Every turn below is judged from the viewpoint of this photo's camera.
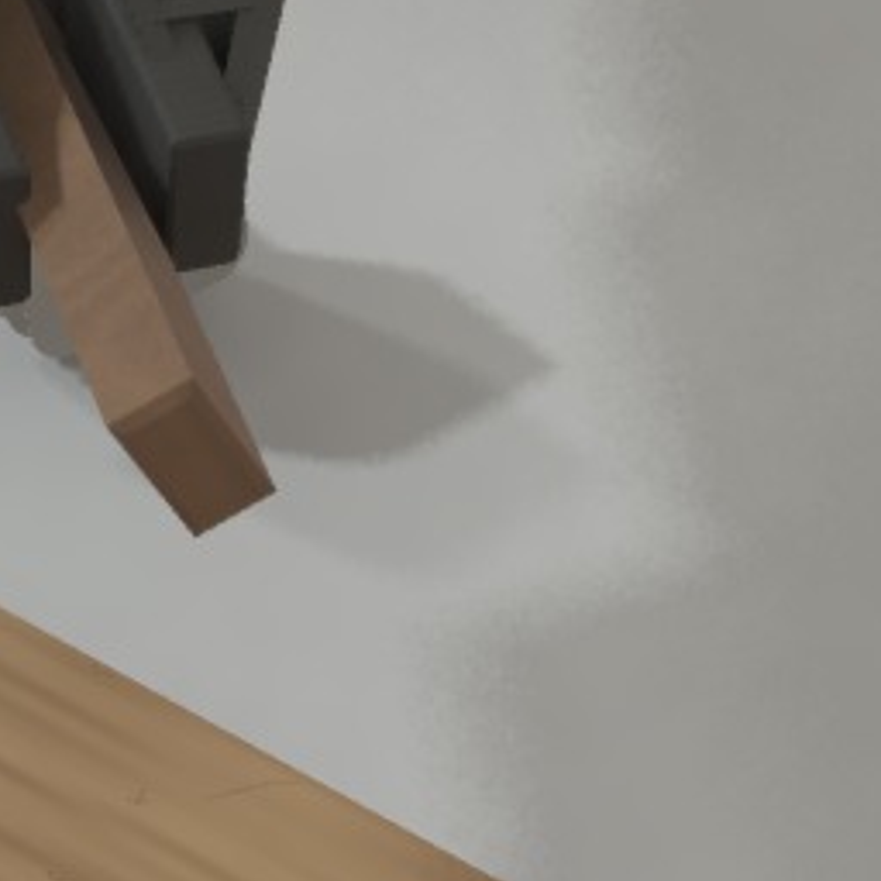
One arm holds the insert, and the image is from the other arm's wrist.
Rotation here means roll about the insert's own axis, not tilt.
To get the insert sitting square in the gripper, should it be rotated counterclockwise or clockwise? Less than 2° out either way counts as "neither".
Clockwise
